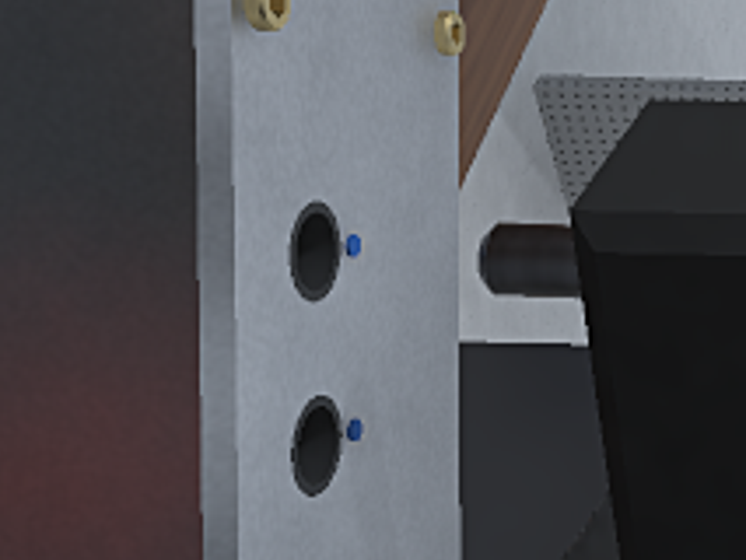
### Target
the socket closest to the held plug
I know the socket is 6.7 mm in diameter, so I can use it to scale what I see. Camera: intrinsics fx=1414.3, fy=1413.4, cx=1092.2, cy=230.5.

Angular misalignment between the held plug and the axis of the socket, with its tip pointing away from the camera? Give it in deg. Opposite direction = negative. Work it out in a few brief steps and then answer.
If it were straight, the held plug would be seen about 69° from end-on
It's seen about 71° from end-on
Its back end leans 71 - 69 = 2° further from the camera, so its tip points nearer to the camera
Answer: -2
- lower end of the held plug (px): [487, 258]
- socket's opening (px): [315, 251]
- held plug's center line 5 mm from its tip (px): [546, 260]
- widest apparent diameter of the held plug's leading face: 51 px
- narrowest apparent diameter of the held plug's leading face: 18 px
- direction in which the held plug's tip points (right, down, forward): [-1.00, -0.04, -0.08]
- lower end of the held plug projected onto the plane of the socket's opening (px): [333, 254]
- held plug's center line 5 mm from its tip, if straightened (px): [545, 259]
